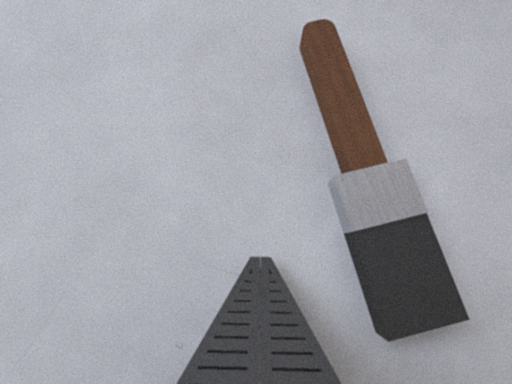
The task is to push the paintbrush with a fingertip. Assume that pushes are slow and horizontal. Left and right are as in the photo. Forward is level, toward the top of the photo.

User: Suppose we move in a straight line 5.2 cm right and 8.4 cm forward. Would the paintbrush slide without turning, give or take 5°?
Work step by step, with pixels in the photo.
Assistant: The push goes from [260, 262] to [358, 98].
In the photo, it goes mostly up.
The center of mass is at [366, 176].
The push's line passes left of the center of mass.
Pushing up, left of the center of mass, turns it clockwise.
Answer: No.

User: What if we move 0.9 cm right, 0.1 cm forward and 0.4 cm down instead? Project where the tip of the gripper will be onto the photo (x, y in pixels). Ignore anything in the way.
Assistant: [280, 258]

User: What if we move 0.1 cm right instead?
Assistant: [263, 262]

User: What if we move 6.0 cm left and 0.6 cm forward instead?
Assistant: [132, 248]
